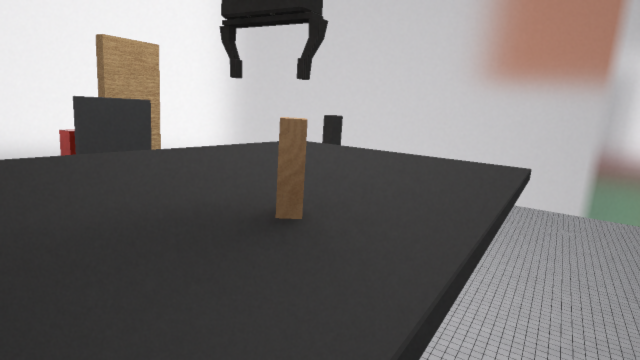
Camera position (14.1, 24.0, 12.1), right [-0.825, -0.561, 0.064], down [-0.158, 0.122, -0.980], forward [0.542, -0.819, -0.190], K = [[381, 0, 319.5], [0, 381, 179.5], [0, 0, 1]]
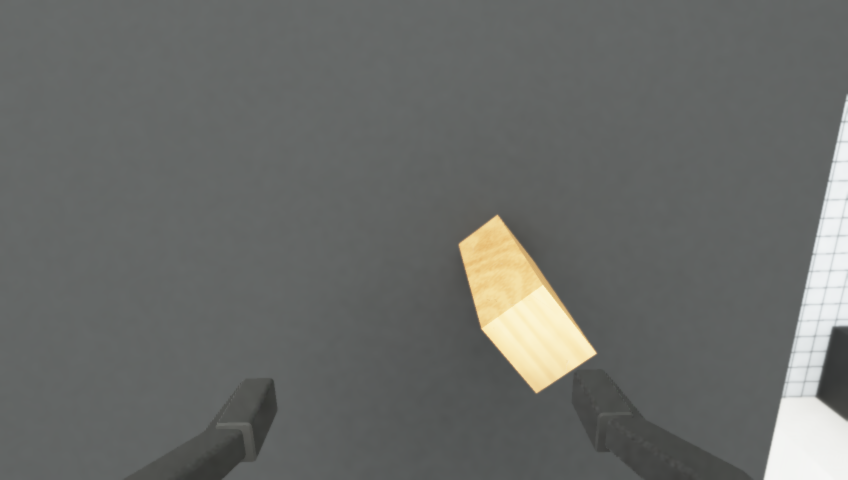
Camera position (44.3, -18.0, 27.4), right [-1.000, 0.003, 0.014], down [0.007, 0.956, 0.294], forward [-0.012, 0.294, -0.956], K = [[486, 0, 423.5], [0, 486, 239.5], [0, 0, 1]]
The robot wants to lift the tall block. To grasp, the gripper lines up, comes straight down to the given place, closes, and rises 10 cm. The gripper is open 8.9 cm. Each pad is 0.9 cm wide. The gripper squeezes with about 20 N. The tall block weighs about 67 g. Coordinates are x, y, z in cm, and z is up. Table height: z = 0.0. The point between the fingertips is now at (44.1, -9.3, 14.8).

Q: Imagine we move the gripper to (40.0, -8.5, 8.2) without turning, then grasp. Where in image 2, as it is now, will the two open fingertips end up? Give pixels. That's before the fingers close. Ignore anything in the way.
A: (413, 319) and (617, 314)

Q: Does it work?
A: Yes

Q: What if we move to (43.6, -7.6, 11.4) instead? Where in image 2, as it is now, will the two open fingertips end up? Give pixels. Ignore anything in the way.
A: (319, 380) and (554, 374)

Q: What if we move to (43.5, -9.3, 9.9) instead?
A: (325, 321) and (550, 315)

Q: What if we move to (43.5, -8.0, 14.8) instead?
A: (298, 433) and (586, 425)
